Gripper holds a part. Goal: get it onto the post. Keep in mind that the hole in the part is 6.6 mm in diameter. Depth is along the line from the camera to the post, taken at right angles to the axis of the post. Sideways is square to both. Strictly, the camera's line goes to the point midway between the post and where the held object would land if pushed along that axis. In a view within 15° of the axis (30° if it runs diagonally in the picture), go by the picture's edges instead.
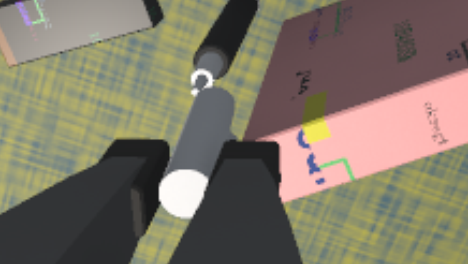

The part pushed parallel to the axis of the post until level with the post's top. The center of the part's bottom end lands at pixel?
x=221, y=89

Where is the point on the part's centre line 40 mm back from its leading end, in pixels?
x=187, y=191

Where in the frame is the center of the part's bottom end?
x=214, y=105

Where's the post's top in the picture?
x=195, y=92

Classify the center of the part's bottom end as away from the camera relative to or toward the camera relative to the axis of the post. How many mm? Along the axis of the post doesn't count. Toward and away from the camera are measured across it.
Toward, 4 mm

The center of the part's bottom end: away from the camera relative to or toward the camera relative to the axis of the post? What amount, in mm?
Toward, 4 mm

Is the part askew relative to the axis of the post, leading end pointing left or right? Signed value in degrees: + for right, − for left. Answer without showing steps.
-3

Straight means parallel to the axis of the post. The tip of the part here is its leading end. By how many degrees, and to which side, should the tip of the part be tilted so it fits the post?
3° to the right

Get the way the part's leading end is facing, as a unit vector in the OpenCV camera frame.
[-0.07, -0.30, 0.95]

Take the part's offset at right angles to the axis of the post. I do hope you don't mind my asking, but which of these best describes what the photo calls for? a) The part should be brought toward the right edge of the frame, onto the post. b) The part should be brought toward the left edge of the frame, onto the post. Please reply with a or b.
b

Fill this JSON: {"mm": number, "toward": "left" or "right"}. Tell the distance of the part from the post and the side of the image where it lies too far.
{"mm": 5, "toward": "right"}

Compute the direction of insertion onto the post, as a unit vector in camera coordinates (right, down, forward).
[0.00, -0.33, 0.94]

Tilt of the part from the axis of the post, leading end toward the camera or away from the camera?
Away

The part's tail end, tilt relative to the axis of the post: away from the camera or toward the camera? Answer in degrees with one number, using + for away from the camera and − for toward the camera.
-4
